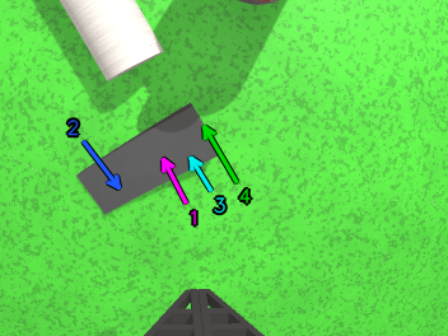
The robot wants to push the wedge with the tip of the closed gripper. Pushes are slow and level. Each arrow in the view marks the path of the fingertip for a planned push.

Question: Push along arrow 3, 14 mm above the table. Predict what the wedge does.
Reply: It slides, and turns counterclockwise by about 10° (seen from above).

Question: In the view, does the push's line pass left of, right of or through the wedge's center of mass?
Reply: Right of it

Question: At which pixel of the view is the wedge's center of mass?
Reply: [160, 153]

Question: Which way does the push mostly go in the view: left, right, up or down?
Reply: up

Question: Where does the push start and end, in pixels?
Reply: From [210, 189] to [191, 158]
